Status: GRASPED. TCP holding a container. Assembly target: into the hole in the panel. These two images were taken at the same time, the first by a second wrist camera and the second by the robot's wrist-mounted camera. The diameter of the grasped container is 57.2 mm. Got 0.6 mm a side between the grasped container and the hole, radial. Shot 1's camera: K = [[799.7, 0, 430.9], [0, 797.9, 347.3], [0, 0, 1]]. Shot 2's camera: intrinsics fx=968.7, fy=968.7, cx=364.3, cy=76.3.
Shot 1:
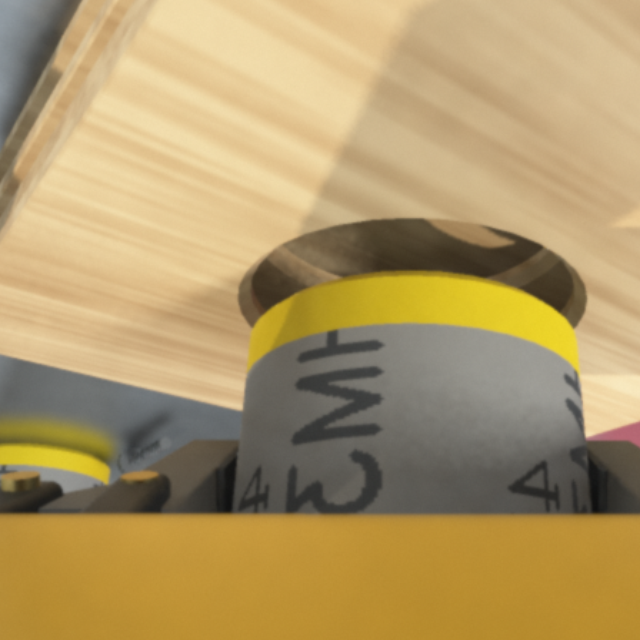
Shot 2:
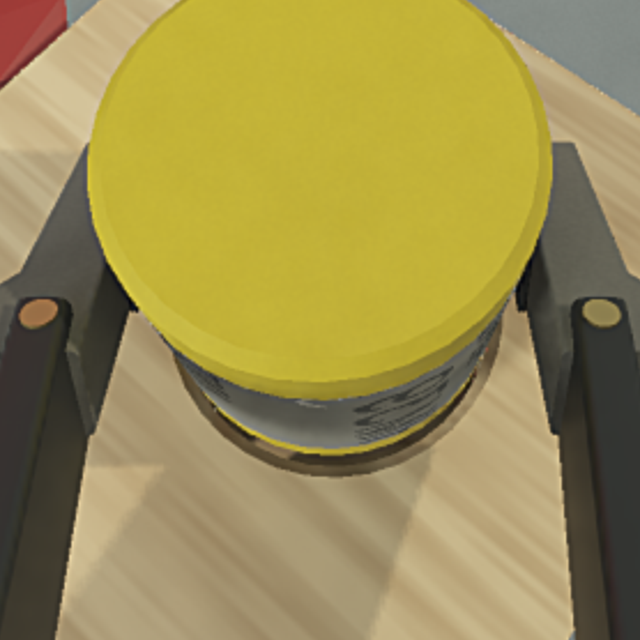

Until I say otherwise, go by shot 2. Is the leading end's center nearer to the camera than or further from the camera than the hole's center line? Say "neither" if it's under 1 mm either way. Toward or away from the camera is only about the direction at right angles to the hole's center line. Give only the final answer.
neither
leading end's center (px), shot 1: (414, 344)
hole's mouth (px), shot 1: (413, 313)
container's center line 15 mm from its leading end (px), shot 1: (413, 424)
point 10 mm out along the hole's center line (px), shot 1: (412, 363)
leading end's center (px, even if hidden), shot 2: (333, 287)
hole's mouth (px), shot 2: (335, 297)
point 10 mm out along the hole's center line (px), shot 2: (334, 281)
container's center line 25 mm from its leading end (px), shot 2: (329, 242)
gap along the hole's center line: 6.2 mm
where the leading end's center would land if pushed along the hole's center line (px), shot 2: (334, 297)
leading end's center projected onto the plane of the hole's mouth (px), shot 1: (414, 313)
